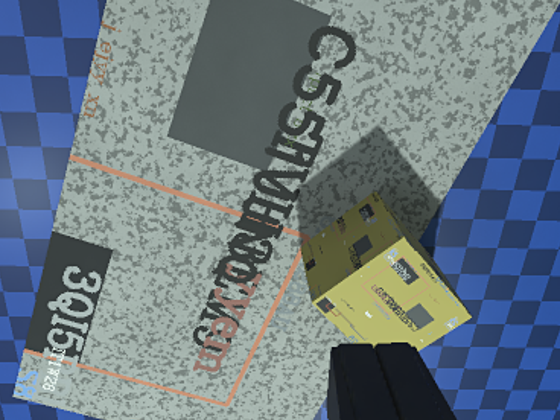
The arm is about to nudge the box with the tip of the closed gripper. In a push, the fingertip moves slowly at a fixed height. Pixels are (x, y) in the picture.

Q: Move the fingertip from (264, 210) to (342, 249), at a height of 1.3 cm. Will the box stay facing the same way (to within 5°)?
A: Yes
